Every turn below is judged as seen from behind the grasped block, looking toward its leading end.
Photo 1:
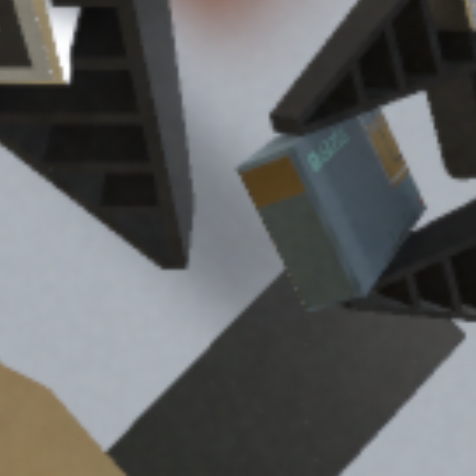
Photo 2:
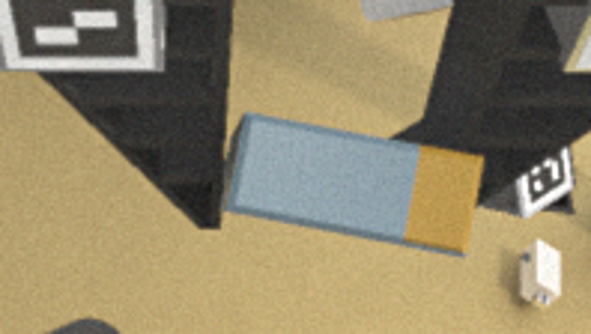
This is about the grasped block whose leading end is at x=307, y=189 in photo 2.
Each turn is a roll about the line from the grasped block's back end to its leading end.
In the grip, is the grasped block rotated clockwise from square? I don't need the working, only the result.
Yes
